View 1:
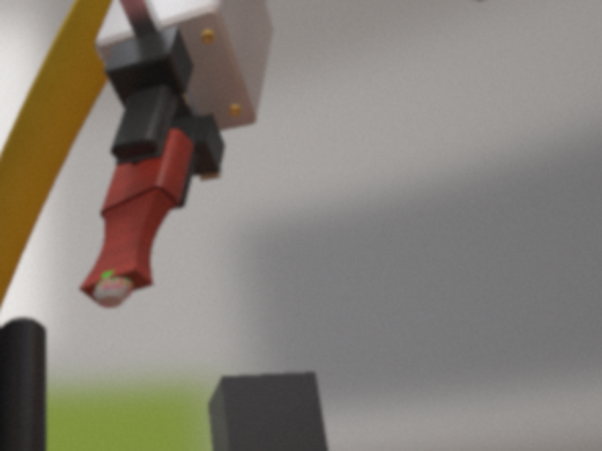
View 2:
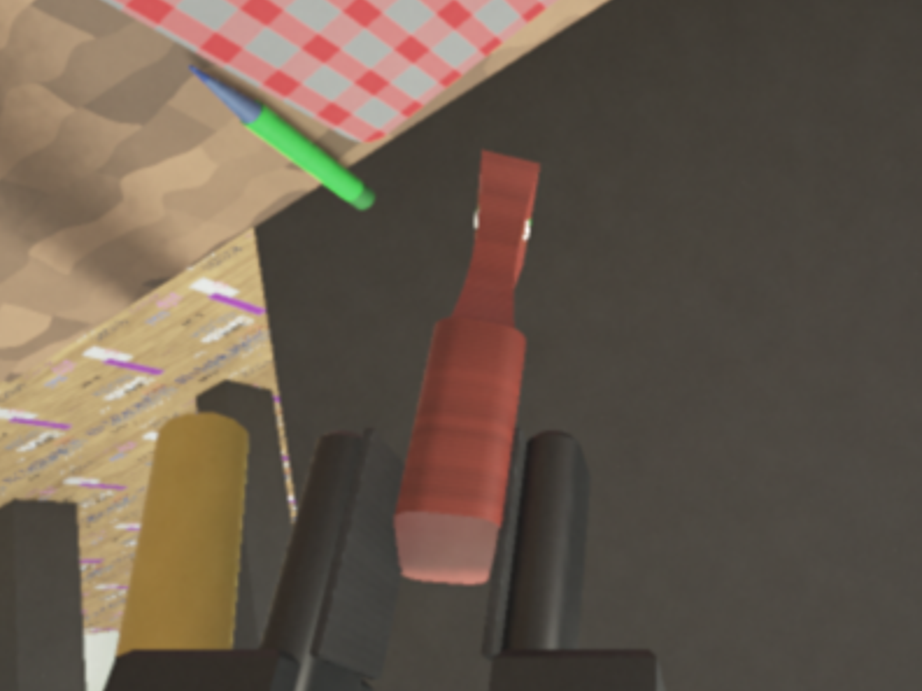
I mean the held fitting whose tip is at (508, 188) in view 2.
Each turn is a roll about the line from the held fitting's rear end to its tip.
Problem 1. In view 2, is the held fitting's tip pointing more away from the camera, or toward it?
Away
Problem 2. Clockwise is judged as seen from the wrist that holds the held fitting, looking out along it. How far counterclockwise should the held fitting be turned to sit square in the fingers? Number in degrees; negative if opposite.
18
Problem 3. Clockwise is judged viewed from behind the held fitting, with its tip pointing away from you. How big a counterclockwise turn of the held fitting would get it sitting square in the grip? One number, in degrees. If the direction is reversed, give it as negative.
18
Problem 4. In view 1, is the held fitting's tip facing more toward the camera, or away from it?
Toward
